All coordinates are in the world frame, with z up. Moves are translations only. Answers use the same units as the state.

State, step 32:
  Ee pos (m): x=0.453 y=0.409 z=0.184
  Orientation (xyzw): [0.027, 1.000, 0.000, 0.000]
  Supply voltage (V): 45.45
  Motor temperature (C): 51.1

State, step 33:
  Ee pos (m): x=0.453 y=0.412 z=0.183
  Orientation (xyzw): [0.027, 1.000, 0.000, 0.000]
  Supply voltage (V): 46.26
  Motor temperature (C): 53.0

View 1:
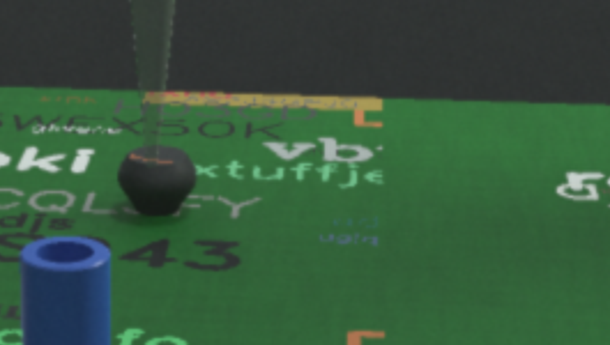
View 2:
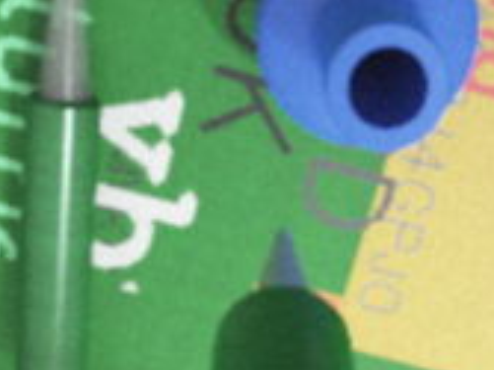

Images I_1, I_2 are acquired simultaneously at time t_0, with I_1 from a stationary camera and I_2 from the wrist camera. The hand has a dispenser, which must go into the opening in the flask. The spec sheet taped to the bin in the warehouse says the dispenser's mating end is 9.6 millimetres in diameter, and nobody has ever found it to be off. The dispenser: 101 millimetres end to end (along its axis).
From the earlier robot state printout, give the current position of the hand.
x=0.453 y=0.412 z=0.183
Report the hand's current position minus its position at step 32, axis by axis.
x=0.000 y=0.003 z=-0.001
